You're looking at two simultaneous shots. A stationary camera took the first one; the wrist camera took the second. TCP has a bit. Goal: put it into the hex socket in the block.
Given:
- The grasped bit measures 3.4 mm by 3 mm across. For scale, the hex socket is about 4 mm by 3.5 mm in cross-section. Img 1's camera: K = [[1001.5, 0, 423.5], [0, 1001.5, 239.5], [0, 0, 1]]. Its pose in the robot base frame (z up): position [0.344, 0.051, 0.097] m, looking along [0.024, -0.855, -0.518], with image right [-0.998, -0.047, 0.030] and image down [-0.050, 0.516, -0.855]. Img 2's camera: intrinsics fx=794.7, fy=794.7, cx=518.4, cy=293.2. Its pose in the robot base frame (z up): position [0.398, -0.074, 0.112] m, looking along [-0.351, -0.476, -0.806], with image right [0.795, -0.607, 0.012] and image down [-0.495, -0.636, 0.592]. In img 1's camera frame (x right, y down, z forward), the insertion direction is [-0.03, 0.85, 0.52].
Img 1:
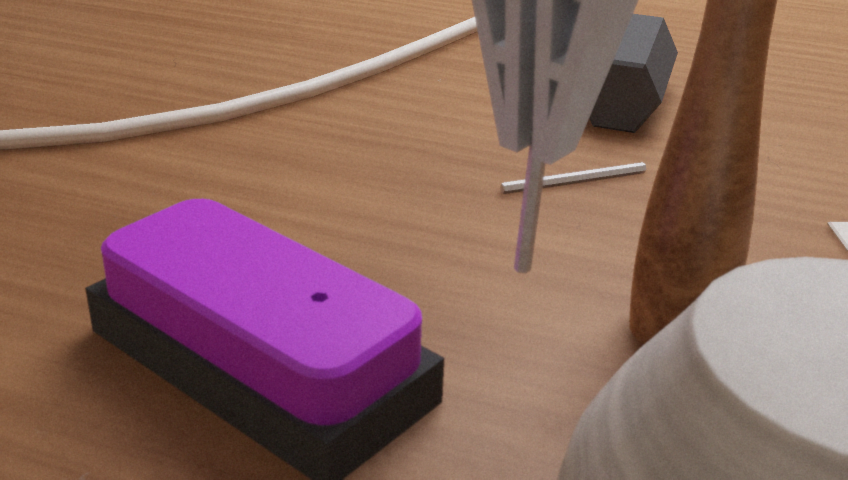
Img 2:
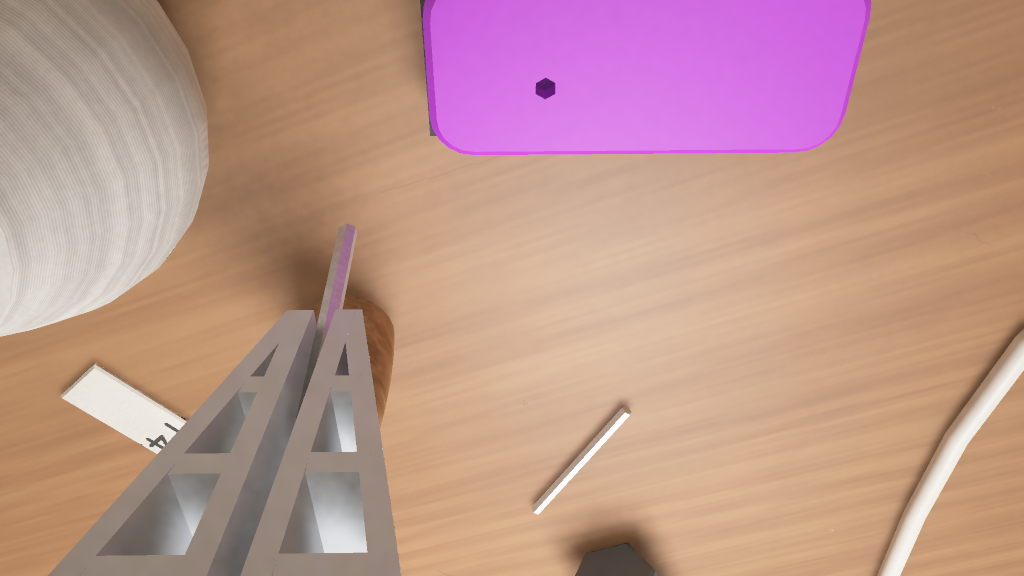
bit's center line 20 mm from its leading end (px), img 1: (534, 176)
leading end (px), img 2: (348, 230)
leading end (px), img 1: (522, 270)
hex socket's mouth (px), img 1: (319, 297)
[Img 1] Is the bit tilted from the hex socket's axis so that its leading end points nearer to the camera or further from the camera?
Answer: nearer
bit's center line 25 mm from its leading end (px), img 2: (327, 327)
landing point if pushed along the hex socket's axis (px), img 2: (358, 196)
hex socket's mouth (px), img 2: (545, 88)
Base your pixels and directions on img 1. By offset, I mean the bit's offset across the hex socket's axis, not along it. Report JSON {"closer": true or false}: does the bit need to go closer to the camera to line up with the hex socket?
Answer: {"closer": false}
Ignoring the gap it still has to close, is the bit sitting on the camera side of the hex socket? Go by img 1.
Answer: Yes
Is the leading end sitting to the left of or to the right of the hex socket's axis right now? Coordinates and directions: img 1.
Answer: right
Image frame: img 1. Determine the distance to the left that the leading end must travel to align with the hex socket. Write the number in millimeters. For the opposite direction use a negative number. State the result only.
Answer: 40.9
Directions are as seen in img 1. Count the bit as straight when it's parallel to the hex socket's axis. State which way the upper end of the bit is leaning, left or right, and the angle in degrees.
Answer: Right, 2 degrees
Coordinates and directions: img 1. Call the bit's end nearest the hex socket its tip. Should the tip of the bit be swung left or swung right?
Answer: It should be swung right.
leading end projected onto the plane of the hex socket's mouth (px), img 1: (517, 319)
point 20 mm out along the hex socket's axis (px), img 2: (550, 138)
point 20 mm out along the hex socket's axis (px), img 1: (317, 213)
